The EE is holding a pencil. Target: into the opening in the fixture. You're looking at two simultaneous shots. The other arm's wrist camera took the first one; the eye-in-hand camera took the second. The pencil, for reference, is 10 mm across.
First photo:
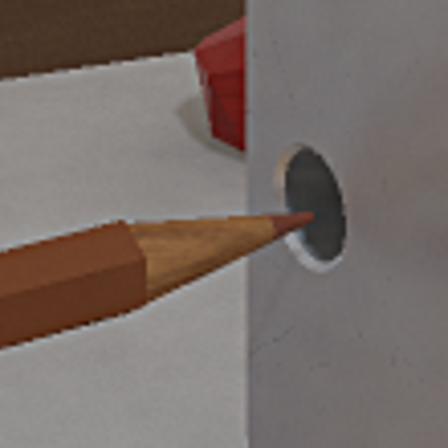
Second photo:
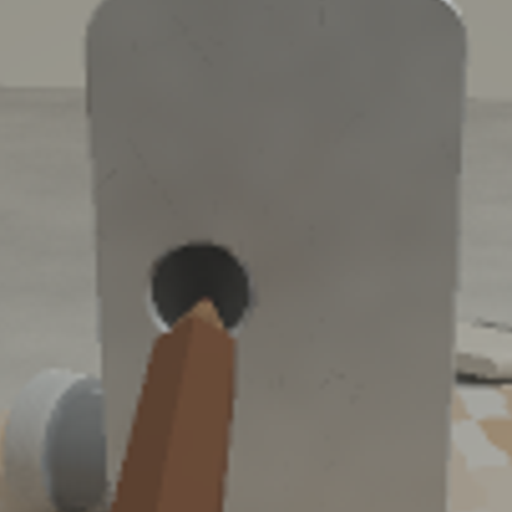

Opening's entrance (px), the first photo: (308, 207)
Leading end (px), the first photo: (311, 217)
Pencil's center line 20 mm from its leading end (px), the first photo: (143, 262)
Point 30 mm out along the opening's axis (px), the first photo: (50, 275)
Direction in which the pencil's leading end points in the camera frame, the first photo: [0.79, -0.10, 0.60]
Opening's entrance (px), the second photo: (200, 293)
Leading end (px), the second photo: (206, 300)
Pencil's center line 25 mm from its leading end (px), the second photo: (194, 368)
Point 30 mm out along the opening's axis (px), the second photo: (183, 376)
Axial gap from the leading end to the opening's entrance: 0.2 mm
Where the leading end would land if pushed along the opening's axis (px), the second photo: (206, 299)
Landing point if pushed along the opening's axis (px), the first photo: (312, 216)
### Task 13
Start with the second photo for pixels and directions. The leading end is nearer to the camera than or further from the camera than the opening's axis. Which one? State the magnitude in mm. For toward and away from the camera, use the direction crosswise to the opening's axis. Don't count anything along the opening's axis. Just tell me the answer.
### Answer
0.6 mm further
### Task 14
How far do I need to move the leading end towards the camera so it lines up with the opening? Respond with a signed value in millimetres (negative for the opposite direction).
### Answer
0.6
